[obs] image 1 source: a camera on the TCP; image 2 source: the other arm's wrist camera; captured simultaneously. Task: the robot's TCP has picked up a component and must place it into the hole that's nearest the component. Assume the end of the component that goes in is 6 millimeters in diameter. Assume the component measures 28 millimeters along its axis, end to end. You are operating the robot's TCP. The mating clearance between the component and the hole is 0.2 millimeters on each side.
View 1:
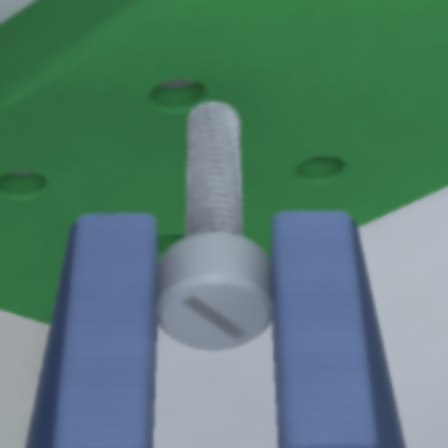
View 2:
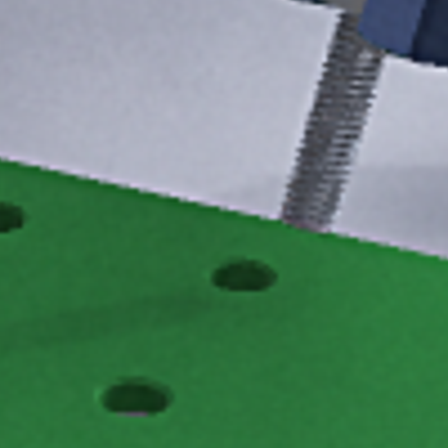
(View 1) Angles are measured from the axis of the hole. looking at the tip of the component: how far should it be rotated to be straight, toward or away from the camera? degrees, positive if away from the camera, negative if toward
-15°
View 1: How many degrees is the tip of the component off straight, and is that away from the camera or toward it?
15°, away from the camera
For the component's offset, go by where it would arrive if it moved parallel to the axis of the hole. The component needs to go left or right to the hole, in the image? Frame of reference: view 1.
Left
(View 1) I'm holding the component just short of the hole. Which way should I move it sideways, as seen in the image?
Left.
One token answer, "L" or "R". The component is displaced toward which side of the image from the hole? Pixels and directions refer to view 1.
R
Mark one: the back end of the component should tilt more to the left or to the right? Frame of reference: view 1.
right
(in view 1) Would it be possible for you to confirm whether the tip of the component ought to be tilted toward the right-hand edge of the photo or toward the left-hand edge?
It ought to be tilted toward the left-hand edge.
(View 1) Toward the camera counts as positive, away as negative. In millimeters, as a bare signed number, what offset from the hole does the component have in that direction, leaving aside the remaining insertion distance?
4.6
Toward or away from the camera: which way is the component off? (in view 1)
Toward the camera
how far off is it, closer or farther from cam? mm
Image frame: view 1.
closer, 4.6 mm
